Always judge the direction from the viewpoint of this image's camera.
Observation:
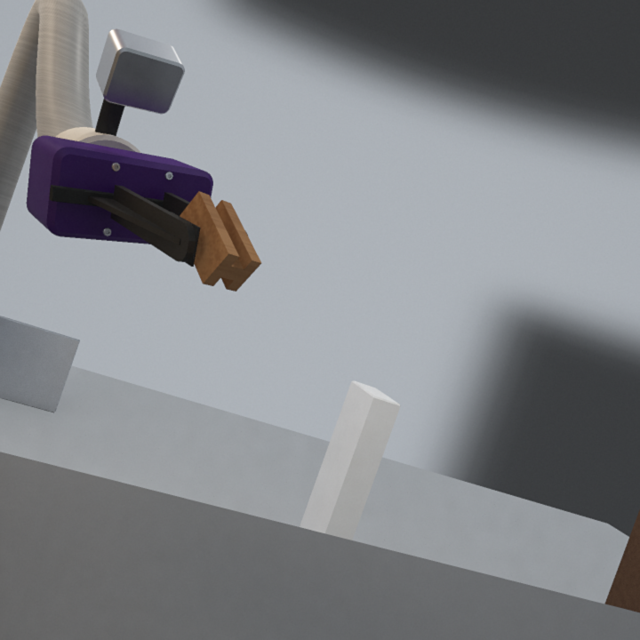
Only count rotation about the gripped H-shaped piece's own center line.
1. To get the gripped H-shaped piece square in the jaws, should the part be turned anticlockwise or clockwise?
Anticlockwise

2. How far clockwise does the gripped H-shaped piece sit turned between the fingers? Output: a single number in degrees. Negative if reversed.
13
